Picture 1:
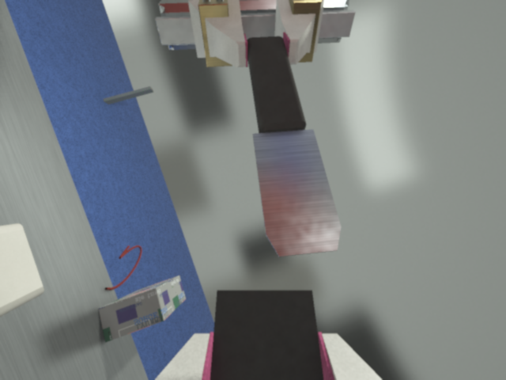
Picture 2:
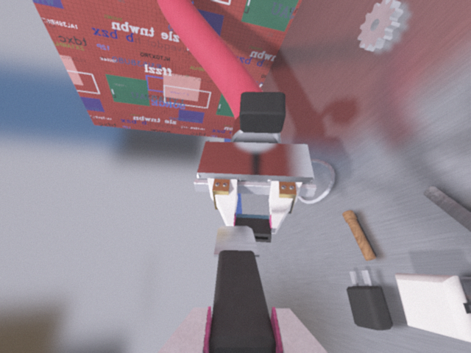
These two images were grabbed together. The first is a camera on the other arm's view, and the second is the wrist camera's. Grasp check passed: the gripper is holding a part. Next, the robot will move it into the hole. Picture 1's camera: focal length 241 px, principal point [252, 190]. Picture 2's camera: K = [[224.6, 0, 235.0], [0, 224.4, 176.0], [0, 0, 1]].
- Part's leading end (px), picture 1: [308, 253]
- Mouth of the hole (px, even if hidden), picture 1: [264, 292]
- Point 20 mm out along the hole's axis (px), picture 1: [262, 241]
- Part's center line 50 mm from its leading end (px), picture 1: [284, 138]
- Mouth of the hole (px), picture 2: [252, 237]
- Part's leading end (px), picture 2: [234, 226]
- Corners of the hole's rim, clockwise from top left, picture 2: [235, 234], [268, 236], [268, 239], [235, 237]
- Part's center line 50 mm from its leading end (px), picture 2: [236, 253]
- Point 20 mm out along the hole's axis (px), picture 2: [251, 249]
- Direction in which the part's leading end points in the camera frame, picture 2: [-0.02, -0.11, 0.99]
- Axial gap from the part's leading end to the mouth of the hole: 9.8 mm
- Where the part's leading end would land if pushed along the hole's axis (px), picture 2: [235, 221]
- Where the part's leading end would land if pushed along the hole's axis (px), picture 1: [312, 283]
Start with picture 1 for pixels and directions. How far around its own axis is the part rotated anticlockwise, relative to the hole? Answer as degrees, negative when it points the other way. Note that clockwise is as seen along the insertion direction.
0
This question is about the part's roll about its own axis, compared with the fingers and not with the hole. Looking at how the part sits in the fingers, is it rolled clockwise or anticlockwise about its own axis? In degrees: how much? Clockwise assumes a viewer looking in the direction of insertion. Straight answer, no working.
0°
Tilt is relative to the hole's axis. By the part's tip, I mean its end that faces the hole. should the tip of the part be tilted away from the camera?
no
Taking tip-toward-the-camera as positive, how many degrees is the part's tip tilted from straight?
-8 degrees
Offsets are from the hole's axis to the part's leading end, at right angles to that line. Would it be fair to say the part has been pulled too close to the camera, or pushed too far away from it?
pulled
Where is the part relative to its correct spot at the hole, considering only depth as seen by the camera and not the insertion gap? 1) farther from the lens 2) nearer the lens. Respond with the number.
2
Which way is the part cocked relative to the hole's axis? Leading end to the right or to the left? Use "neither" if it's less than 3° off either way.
Right
